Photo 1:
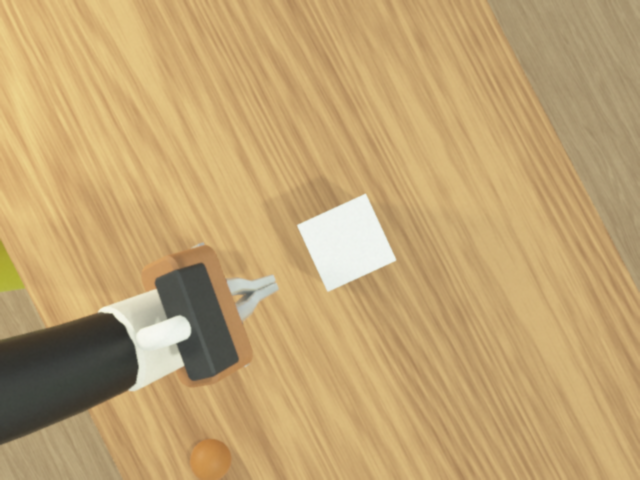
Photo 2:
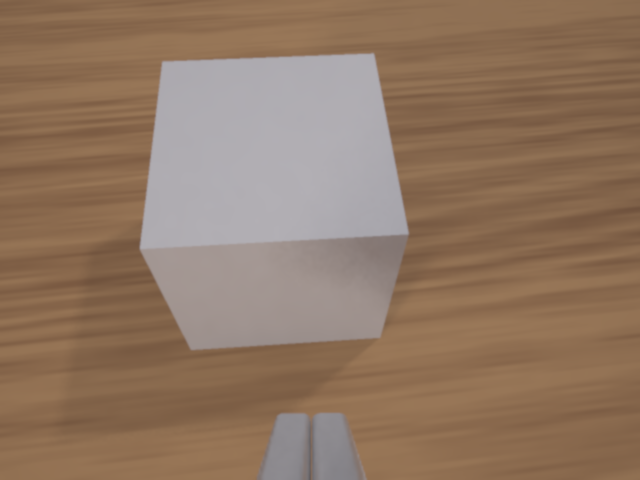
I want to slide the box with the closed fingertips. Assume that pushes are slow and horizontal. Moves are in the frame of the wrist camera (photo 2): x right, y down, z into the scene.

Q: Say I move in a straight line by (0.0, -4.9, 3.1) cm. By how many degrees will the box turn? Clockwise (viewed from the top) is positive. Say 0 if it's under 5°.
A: -7
